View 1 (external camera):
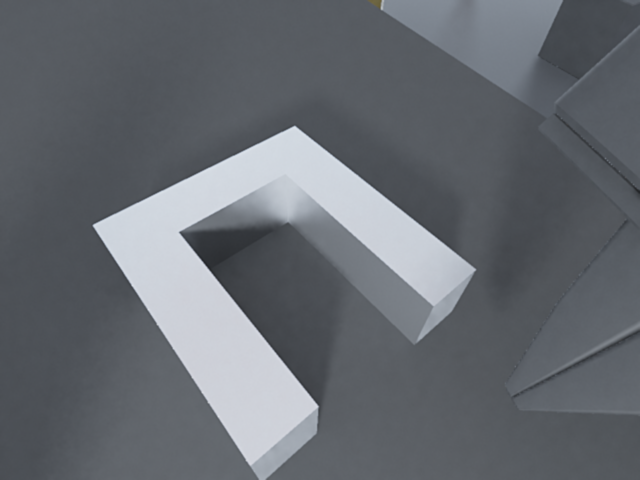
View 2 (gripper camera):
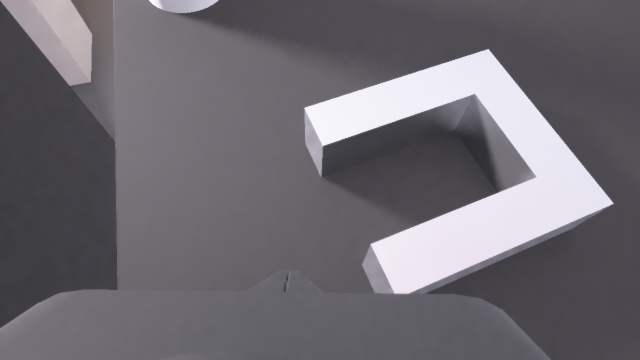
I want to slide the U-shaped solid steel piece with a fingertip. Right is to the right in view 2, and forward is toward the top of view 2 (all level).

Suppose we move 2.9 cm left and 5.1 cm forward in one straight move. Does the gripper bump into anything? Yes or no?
No
